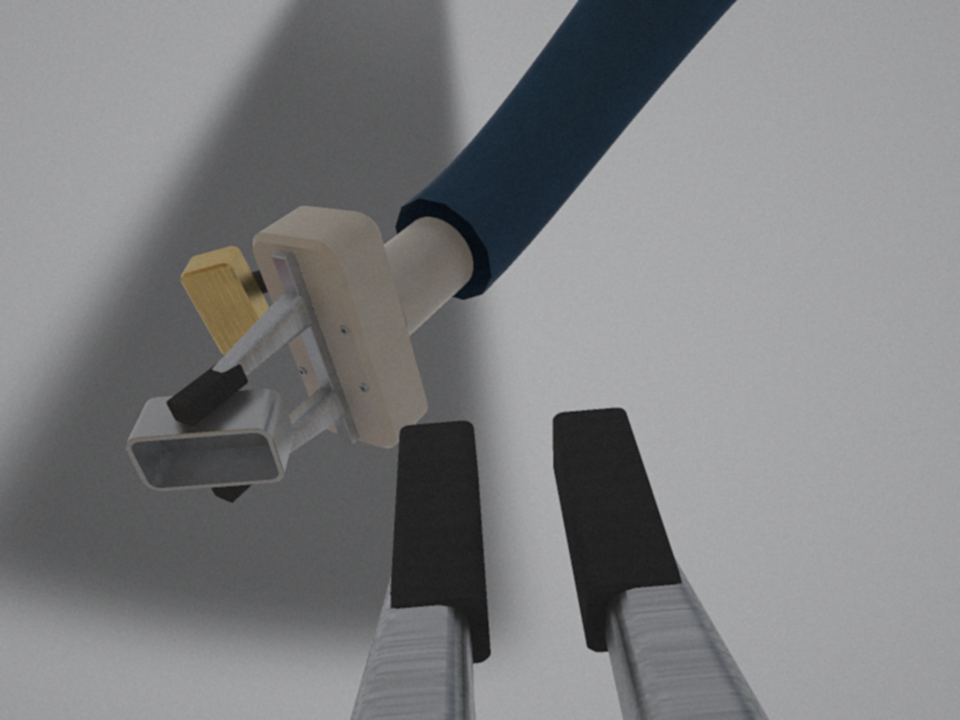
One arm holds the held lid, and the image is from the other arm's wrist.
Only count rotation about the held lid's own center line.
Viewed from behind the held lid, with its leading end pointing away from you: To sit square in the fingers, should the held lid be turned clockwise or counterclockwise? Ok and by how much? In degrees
Clockwise, 5.5 degrees
